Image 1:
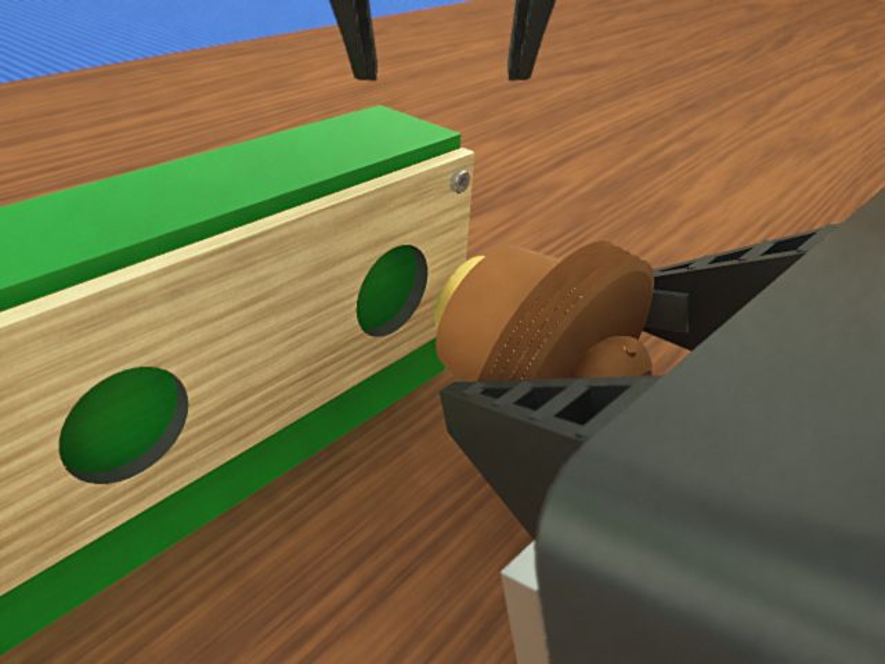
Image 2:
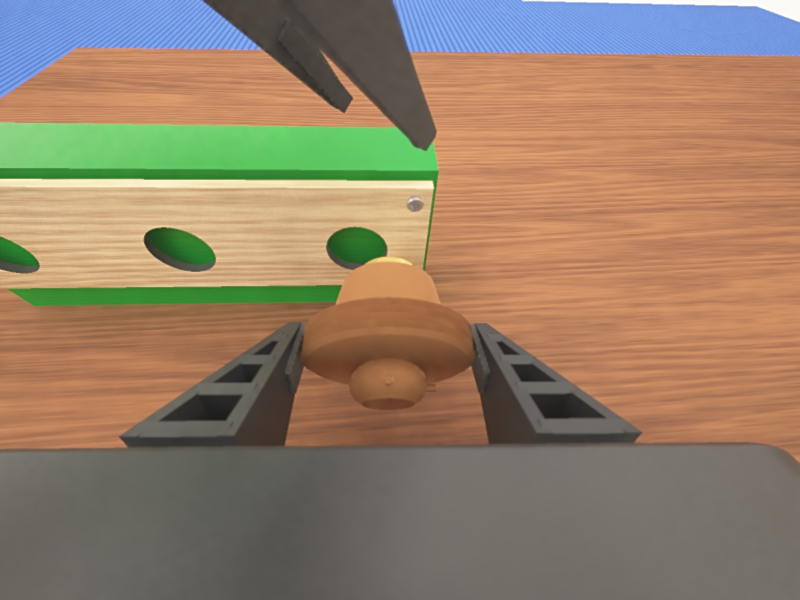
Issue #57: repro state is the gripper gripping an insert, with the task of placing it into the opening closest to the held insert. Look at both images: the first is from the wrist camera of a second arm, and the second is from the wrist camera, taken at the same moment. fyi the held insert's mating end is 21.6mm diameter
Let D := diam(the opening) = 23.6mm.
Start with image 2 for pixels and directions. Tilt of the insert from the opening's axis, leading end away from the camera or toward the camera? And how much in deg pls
toward, 6 degrees
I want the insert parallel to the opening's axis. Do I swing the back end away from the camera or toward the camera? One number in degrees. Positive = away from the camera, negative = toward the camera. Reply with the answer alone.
-6
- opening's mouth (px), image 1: (393, 291)
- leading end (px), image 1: (464, 294)
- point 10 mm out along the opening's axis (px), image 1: (424, 308)
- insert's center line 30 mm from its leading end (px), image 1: (565, 361)
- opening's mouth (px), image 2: (357, 250)
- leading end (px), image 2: (388, 274)
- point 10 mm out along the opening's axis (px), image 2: (356, 269)
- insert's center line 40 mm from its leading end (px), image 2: (388, 382)
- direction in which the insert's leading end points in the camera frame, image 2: [-0.02, -0.86, 0.51]
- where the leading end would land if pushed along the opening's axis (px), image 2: (388, 251)
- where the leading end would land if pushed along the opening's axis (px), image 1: (428, 276)
